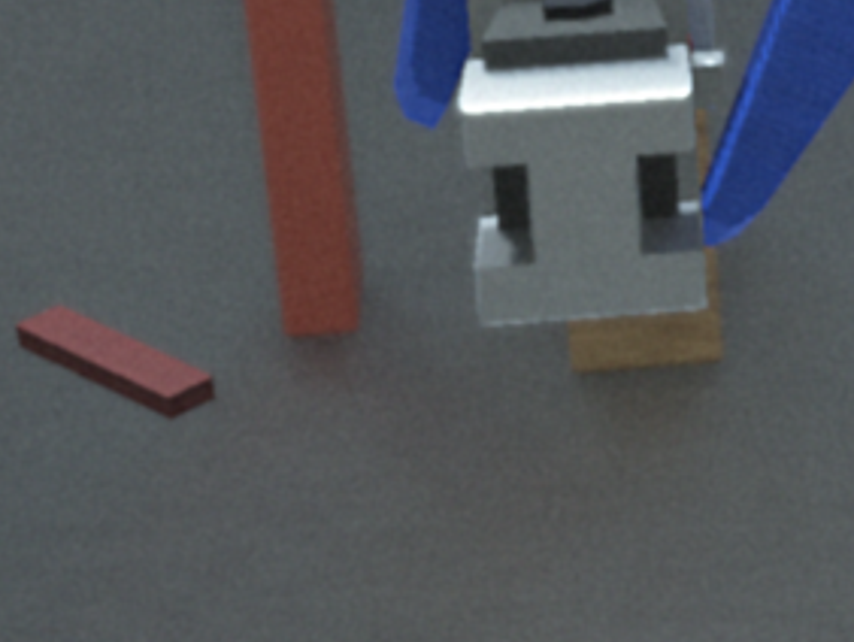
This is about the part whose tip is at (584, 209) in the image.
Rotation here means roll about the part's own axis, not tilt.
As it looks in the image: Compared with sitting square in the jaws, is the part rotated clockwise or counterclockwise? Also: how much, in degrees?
counterclockwise, 28°
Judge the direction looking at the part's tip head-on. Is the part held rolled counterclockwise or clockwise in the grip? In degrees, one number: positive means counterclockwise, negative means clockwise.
28
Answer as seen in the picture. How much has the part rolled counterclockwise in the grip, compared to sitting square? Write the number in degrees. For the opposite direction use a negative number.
28
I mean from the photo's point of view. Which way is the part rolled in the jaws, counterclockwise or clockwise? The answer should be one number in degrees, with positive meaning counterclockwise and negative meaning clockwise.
28
